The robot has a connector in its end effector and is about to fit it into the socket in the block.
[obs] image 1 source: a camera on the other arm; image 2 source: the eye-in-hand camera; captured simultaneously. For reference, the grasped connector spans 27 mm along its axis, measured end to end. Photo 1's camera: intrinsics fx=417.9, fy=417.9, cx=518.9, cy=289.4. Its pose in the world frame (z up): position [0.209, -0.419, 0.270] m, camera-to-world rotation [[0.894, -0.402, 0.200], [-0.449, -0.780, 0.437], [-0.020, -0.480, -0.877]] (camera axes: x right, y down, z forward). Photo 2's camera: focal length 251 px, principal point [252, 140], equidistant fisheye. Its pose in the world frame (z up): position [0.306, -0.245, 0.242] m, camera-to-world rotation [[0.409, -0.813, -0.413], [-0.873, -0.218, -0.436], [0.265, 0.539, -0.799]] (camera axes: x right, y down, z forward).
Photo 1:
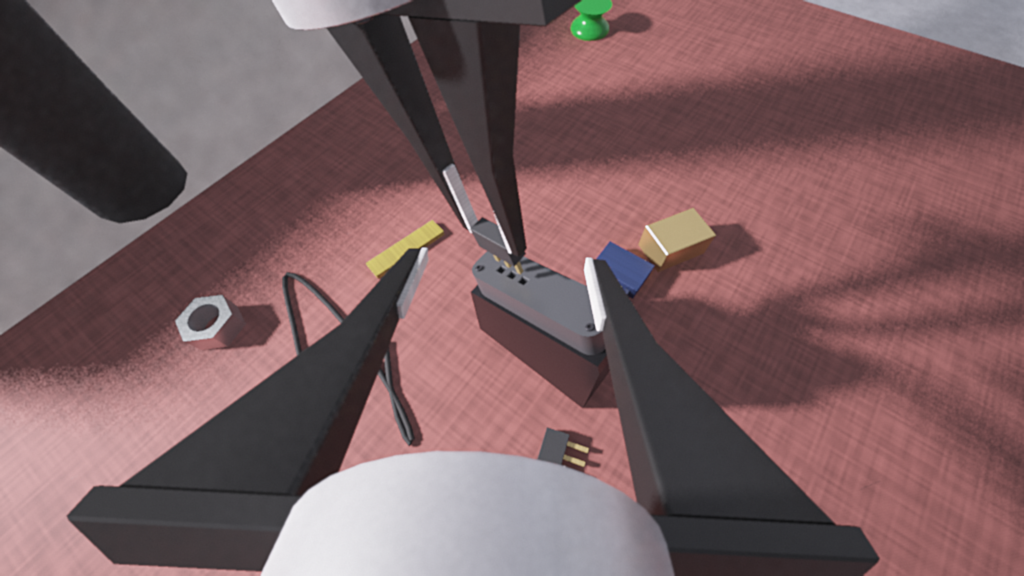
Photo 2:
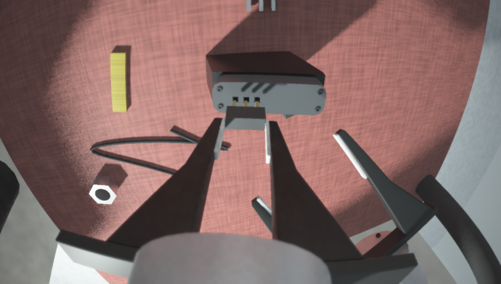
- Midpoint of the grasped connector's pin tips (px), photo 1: [509, 265]
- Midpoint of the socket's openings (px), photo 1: [512, 275]
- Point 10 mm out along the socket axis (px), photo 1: [507, 262]
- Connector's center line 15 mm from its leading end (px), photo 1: [501, 247]
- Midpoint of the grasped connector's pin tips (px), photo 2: [245, 102]
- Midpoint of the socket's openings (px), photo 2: [246, 99]
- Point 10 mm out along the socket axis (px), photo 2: [246, 105]
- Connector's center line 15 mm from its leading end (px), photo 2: [245, 113]
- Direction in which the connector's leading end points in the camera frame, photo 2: [-0.02, -0.62, 0.78]
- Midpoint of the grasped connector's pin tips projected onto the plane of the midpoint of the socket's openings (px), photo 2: [245, 98]
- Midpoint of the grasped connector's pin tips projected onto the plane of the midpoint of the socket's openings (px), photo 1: [512, 273]
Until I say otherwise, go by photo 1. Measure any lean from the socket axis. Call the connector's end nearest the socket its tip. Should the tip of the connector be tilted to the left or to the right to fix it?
The tip should be tilted to the left.
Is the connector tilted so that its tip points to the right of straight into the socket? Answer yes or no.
yes
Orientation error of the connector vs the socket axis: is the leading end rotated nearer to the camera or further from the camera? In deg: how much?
4° further
